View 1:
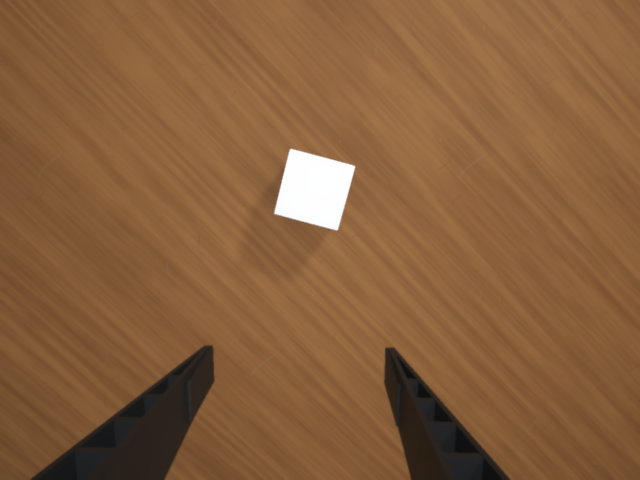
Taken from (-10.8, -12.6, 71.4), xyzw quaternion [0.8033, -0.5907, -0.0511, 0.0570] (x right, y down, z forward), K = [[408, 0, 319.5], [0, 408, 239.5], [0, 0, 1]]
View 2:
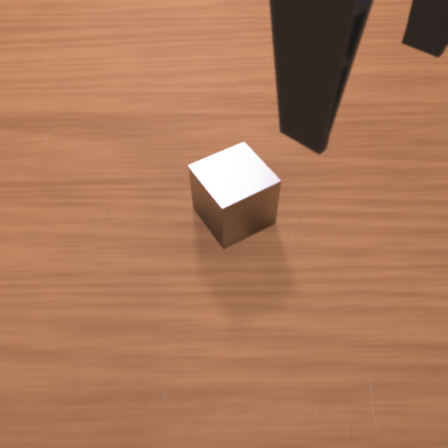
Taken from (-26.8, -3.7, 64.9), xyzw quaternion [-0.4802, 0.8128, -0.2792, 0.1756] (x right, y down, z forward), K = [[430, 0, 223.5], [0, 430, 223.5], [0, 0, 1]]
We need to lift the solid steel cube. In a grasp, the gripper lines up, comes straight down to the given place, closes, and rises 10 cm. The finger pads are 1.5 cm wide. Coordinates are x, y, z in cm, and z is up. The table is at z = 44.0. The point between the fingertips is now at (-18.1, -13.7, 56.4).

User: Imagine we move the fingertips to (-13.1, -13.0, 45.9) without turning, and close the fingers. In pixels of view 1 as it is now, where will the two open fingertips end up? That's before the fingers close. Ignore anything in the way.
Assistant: (269, 213) and (375, 214)

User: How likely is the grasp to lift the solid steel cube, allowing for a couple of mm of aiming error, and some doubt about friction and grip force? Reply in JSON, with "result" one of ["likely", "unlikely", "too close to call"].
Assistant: {"result": "likely"}

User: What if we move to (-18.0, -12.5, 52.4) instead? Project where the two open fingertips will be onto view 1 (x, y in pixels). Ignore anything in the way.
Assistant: (212, 317) and (350, 318)

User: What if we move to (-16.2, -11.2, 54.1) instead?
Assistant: (183, 284) and (336, 286)

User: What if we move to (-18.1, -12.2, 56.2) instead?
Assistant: (177, 350) and (346, 352)

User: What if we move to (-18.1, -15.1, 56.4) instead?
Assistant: (246, 373) and (417, 375)

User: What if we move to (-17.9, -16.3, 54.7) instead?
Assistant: (283, 360) and (437, 362)

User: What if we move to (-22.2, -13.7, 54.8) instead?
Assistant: (199, 429) and (349, 431)

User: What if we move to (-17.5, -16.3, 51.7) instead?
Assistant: (292, 325) and (424, 326)

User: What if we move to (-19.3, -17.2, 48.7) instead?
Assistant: (301, 339) and (416, 340)
